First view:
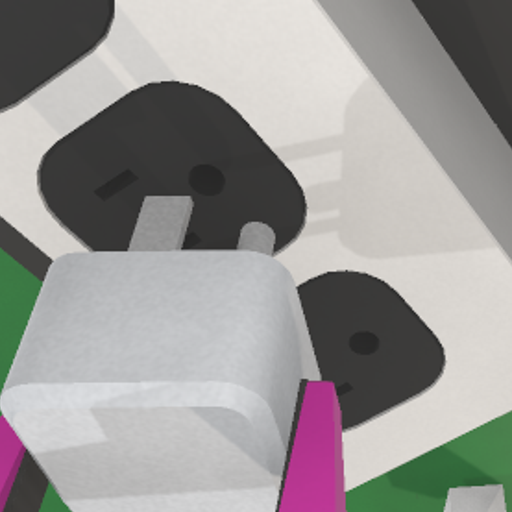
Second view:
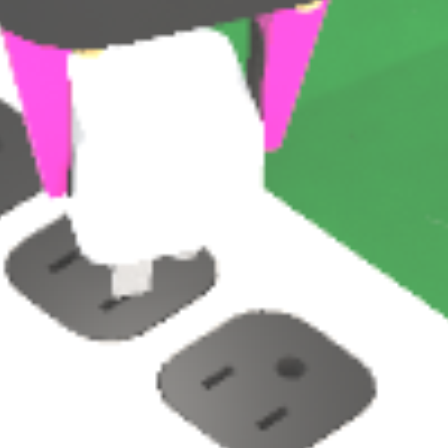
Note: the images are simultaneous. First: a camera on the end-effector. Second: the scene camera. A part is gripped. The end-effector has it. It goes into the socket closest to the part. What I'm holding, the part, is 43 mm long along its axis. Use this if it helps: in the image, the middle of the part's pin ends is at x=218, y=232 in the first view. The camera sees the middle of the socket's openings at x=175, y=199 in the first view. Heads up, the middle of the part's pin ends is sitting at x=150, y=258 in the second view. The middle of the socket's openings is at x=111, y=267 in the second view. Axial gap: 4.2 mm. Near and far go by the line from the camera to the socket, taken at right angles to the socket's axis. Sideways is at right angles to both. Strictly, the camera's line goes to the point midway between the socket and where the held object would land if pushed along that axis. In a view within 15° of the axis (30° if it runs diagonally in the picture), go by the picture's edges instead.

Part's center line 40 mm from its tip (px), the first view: x=162, y=455
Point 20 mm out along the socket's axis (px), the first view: x=155, y=283
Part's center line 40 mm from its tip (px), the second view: x=157, y=108
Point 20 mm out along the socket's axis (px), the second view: x=120, y=182
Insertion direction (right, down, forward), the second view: [0.01, 0.68, 0.74]
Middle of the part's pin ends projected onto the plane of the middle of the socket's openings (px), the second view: x=148, y=275
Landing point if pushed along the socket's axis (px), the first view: x=221, y=216
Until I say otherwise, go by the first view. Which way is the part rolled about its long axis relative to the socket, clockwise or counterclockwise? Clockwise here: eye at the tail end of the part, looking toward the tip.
Clockwise
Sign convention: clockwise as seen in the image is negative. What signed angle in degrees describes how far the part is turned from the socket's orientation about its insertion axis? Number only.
-29.0
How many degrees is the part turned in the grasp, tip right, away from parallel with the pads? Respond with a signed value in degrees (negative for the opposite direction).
-1.1
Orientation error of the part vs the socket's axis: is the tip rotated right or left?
Right
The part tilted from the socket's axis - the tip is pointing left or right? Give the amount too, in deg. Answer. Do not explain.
Right, 2.1 degrees
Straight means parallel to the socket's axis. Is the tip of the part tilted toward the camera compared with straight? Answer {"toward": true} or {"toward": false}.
{"toward": true}
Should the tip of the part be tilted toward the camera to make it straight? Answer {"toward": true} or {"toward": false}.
{"toward": false}
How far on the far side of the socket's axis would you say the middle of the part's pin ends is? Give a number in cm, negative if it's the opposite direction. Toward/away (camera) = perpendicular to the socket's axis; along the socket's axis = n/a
0.07
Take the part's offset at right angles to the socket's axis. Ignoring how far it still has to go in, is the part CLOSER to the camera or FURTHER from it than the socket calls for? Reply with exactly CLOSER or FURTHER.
FURTHER
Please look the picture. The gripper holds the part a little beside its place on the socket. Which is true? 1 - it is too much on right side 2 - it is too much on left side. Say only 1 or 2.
1
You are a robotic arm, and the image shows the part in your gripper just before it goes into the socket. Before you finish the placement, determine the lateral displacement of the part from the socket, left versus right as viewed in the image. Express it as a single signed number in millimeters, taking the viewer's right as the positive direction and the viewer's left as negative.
+6.6 mm
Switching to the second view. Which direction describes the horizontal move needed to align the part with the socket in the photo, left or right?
Left
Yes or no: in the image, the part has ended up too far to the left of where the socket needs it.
No
